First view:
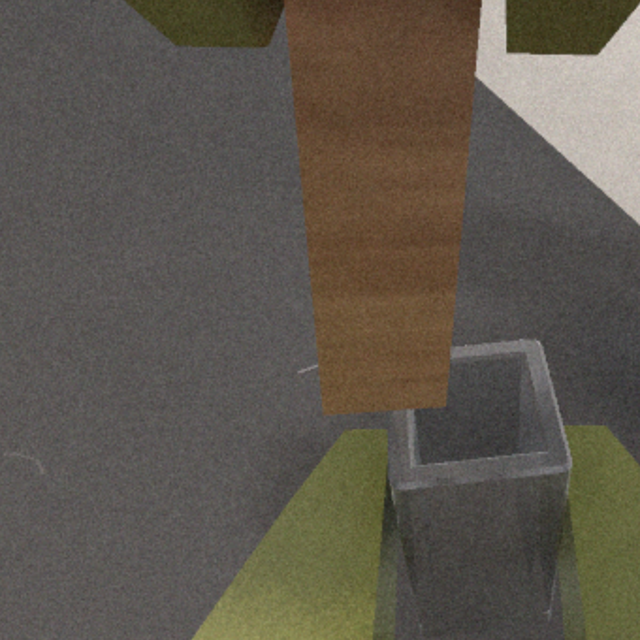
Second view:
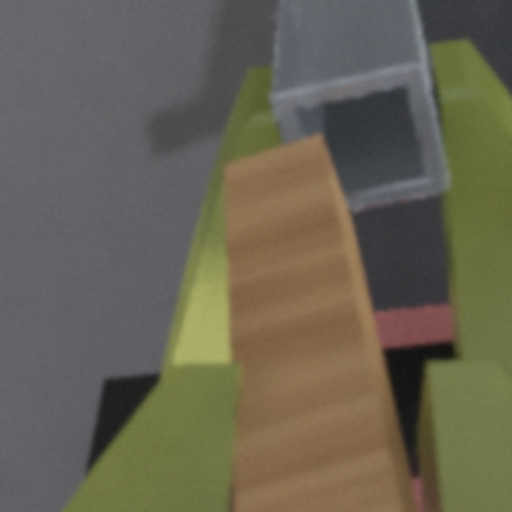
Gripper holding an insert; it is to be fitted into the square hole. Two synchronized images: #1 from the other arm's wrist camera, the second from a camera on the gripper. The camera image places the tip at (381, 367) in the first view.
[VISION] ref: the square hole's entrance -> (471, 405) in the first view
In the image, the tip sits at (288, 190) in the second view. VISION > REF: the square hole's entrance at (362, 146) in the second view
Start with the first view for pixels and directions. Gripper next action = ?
Tilt the insert's back end 6° to the left and 2° toward the viewer, pivoting on its tip. Twist it 3° clockwise, as seen from its back end. Shift the insert 7.2 mm to the right. Then guide it straight in.
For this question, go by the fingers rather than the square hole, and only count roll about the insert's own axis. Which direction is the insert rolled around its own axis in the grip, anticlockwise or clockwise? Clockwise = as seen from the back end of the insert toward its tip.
Anticlockwise
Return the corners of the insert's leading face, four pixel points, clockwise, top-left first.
(322, 331), (431, 325), (445, 406), (323, 415)
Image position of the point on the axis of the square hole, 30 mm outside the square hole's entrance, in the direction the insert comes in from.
(459, 71)
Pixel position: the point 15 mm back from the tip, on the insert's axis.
(380, 209)
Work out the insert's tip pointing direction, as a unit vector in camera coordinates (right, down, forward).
[-0.07, 0.74, 0.67]
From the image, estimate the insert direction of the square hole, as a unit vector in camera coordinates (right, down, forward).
[0.03, 0.70, 0.71]
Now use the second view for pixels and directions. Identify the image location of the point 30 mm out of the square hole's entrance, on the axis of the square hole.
(375, 361)
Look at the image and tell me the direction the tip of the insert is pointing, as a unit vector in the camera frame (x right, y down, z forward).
[-0.10, -0.53, 0.84]
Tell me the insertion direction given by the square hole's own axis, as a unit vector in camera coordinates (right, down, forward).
[0.00, -0.58, 0.81]
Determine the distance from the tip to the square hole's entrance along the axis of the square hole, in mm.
5.7
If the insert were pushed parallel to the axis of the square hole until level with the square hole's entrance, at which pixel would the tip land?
(290, 158)
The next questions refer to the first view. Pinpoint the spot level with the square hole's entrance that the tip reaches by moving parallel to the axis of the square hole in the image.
(388, 410)
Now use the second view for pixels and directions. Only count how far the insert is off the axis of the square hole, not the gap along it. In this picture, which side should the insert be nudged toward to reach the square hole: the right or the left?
It should be nudged toward the right.
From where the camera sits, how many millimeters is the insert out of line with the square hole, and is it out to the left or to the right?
7.1 mm, to the left
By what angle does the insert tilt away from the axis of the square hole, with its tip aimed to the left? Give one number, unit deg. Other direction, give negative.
6
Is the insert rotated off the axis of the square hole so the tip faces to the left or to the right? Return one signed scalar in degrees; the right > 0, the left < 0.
-6
